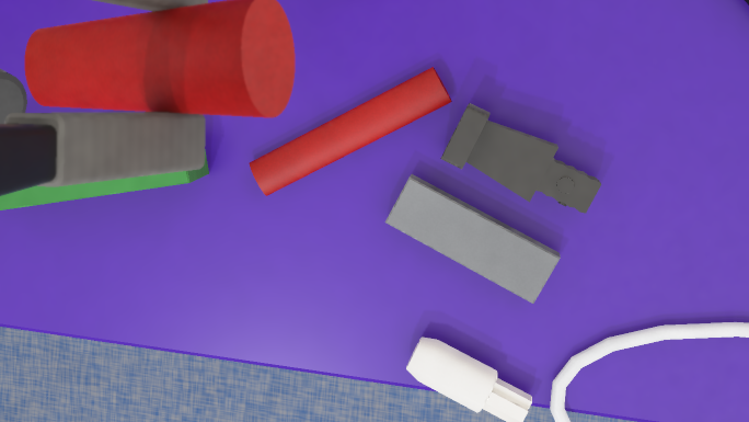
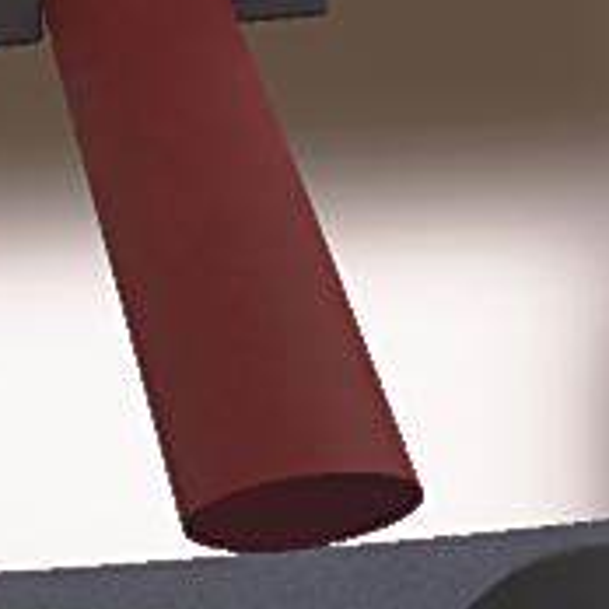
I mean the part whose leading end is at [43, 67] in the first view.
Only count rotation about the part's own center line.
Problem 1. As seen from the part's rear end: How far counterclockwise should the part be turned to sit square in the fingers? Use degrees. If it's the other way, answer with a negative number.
-6
